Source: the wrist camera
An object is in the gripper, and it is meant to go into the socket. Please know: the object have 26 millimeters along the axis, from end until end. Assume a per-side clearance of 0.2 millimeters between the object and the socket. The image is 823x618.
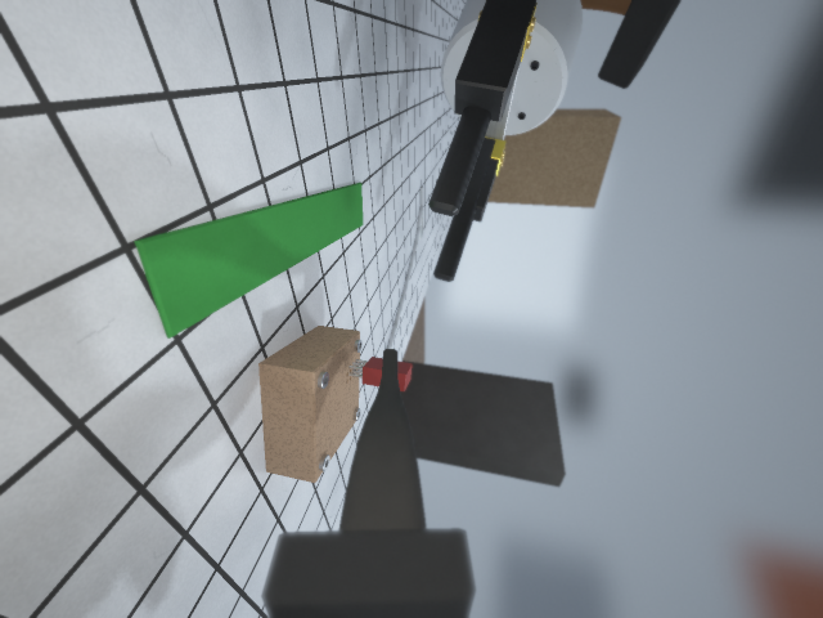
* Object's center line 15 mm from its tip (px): (384, 372)
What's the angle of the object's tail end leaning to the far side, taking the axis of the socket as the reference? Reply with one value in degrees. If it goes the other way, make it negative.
+1
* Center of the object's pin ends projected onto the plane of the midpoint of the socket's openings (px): (347, 366)
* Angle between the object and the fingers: 75°
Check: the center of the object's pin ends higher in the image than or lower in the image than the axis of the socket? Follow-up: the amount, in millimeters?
3.4 mm higher
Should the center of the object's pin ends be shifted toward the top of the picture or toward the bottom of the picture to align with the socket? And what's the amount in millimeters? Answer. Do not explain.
3.4 mm down
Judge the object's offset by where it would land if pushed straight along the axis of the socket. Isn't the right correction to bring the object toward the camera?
No
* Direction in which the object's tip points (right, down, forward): [-0.97, -0.14, 0.18]
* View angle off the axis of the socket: 70°
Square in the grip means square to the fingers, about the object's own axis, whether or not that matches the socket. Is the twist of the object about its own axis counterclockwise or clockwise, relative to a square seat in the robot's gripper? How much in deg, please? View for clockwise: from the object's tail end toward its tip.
Unclear from this view: somewhere between 41° clockwise and 9° clockwise. A closer look or another angle would help.
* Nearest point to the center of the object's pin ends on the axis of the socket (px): (355, 375)
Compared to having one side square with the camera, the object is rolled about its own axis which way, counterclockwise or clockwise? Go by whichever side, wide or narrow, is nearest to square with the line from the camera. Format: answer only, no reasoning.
Counterclockwise
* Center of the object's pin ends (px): (352, 367)
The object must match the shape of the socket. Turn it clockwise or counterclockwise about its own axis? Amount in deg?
Unclear from this view: somewhere between 7° clockwise and 24° counterclockwise. A closer look or another angle would help.
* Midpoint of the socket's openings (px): (350, 374)
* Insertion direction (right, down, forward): [-0.97, -0.11, 0.19]
